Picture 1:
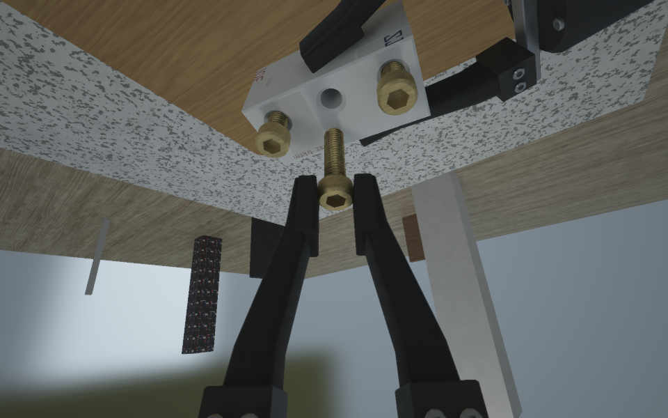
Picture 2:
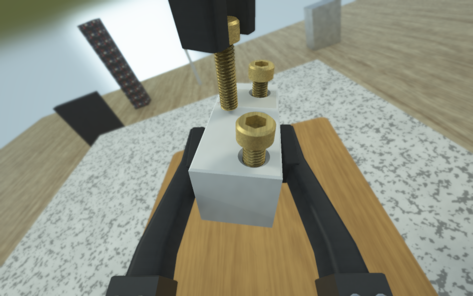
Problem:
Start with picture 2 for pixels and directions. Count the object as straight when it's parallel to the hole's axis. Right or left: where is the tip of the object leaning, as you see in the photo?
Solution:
right

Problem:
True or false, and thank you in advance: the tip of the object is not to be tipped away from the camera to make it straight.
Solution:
True

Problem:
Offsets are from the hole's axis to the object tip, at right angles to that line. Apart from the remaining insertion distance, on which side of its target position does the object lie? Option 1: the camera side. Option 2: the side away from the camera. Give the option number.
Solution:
2

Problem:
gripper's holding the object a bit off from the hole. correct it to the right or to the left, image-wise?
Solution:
to the right

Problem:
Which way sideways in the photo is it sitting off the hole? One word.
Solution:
left
